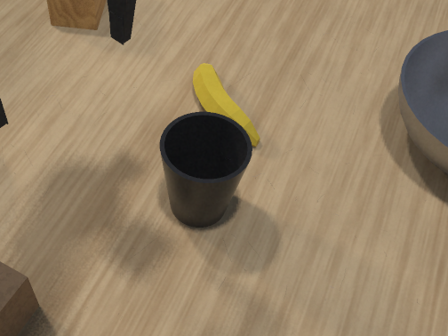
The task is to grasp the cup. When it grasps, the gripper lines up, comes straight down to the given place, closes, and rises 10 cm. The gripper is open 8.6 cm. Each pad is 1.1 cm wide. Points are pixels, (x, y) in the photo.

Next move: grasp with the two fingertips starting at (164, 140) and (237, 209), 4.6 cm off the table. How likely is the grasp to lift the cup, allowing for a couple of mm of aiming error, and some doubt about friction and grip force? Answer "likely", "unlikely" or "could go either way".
likely
